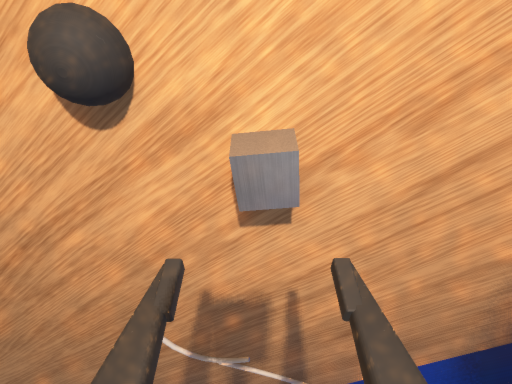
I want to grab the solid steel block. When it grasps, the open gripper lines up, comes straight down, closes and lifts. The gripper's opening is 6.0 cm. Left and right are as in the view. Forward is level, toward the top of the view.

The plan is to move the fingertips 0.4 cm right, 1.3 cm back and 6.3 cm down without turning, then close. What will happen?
The fingers miss it, and close on air.

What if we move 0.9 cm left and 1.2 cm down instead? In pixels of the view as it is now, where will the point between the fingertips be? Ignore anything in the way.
(237, 240)

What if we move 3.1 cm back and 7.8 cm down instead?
(256, 197)

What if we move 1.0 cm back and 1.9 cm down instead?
(257, 243)

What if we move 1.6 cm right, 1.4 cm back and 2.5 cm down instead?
(288, 240)

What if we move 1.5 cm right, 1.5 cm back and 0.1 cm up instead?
(291, 286)

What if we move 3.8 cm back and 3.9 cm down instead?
(257, 248)

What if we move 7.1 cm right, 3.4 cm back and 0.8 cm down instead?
(397, 291)
